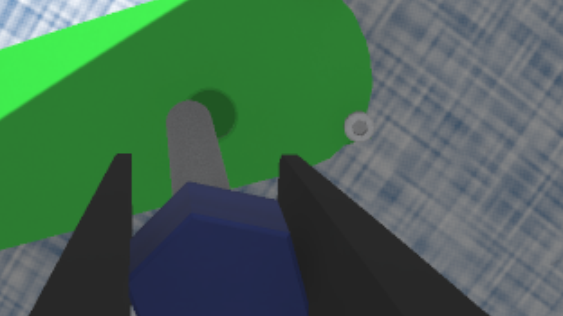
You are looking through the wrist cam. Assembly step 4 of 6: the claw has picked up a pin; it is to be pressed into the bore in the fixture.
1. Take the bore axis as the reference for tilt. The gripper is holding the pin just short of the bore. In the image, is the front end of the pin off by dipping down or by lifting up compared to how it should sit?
up
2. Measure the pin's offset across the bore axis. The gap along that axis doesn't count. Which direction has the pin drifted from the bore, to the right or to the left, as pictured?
It has drifted to the left.
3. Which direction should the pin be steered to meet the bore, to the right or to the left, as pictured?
It should be steered to the right.
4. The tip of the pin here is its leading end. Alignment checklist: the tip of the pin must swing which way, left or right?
right
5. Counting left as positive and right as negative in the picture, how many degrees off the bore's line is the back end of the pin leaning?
-8°
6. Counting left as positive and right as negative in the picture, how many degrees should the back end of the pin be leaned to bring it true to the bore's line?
8°
